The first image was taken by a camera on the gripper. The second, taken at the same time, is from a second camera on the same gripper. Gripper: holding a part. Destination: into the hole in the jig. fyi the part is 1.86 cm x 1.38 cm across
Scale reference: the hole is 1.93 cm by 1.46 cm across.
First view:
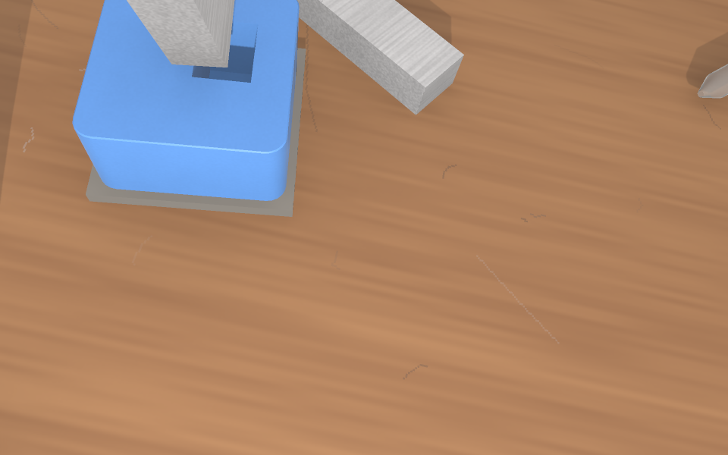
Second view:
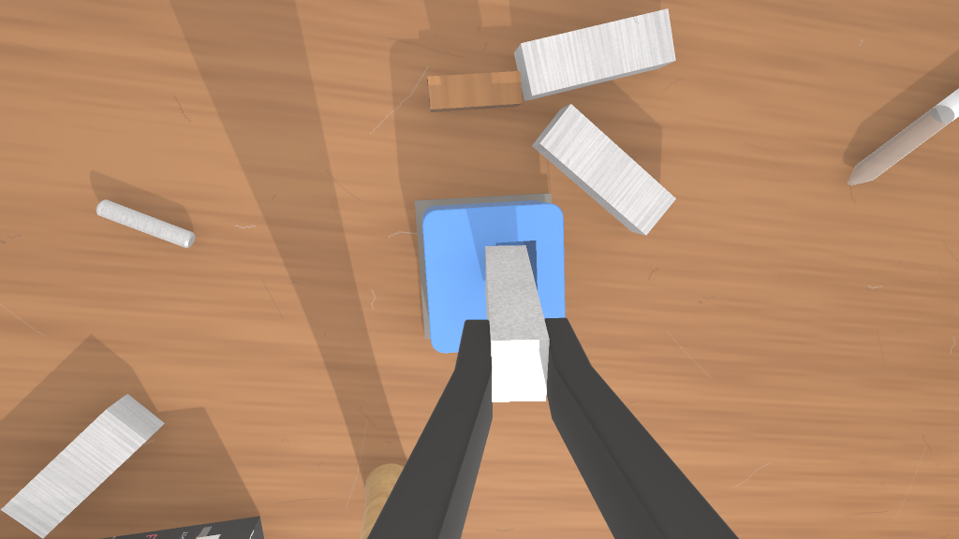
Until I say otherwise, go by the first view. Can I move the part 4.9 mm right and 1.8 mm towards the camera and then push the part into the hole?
Not yet. Swing the part's rear end 10° right and 13° away from the camera, pivoting on its leading end. Then make that move, and push it straight in.
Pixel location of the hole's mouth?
[225, 49]
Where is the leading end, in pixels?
[203, 31]
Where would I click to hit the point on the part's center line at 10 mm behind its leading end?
[192, 10]
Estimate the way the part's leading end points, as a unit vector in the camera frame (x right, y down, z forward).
[0.00, 0.17, 0.99]
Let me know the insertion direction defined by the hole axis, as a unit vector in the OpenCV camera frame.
[-0.13, 0.41, 0.90]
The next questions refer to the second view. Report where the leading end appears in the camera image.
[505, 270]
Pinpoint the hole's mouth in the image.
[516, 268]
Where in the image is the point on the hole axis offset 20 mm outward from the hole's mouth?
[529, 279]
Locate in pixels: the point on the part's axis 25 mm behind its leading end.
[510, 306]
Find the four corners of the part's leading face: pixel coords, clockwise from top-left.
[485, 246], [525, 245], [524, 293], [485, 293]
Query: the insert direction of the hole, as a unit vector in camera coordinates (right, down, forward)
[-0.12, -0.18, 0.98]
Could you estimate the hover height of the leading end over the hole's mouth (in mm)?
5.3
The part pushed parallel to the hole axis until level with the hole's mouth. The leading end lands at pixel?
[502, 267]
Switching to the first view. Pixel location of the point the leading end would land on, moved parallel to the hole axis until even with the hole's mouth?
[205, 45]
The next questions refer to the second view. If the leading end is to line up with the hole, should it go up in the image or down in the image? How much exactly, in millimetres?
0.4 mm down
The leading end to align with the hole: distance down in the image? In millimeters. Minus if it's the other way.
0.4
